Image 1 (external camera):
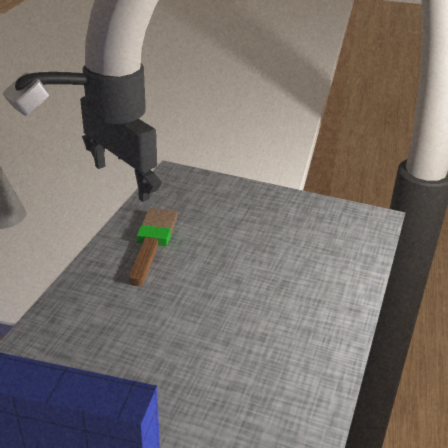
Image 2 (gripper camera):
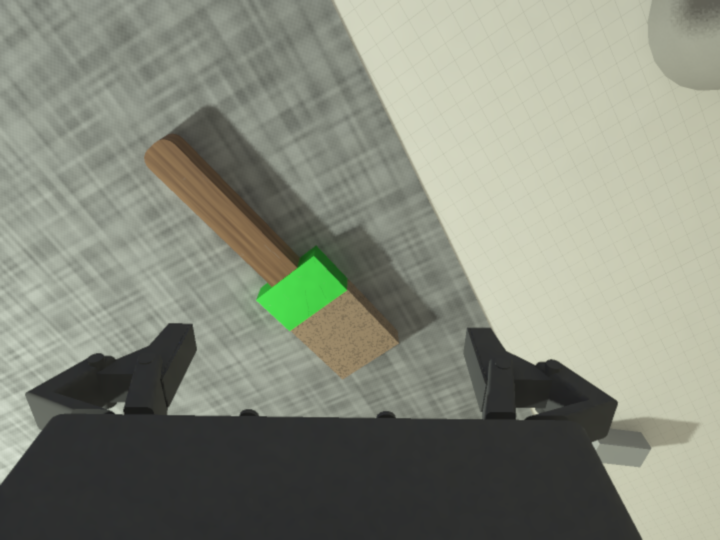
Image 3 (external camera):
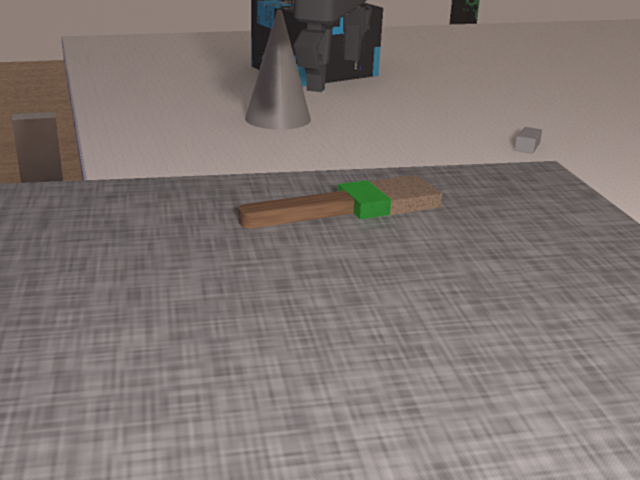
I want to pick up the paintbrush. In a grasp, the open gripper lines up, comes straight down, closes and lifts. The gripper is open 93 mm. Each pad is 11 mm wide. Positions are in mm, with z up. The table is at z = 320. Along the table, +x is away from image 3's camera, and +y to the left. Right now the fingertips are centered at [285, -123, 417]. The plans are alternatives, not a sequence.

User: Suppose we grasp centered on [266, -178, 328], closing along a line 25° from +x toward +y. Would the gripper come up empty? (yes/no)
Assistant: no

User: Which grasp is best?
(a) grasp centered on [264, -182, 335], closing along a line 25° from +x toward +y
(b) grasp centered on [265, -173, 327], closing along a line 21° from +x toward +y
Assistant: (b)

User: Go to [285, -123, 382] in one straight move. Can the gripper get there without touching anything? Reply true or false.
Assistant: true

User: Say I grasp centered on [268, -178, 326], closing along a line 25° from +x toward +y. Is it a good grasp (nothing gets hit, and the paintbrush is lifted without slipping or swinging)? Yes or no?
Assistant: Yes

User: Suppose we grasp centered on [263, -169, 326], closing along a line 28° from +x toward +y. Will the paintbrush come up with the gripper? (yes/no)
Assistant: yes

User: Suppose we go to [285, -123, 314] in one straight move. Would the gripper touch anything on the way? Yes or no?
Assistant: Yes
